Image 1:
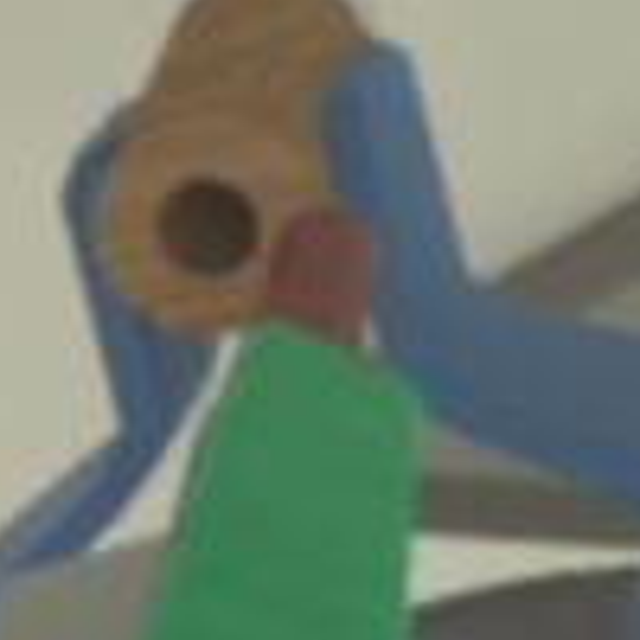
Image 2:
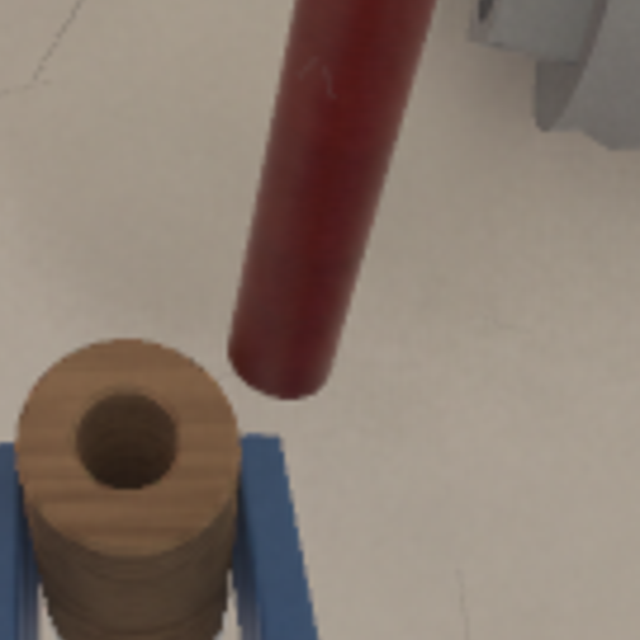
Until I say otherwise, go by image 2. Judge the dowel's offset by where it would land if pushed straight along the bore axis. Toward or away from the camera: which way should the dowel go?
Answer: Toward the camera

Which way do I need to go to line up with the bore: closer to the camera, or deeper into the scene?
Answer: Closer to the camera.

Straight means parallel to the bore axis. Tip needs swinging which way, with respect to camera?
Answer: Away from the camera.

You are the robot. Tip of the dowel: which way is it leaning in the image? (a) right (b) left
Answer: b

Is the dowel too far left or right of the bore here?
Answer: right

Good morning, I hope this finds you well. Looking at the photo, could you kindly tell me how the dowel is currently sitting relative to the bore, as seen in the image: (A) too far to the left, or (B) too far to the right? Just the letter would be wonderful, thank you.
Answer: B
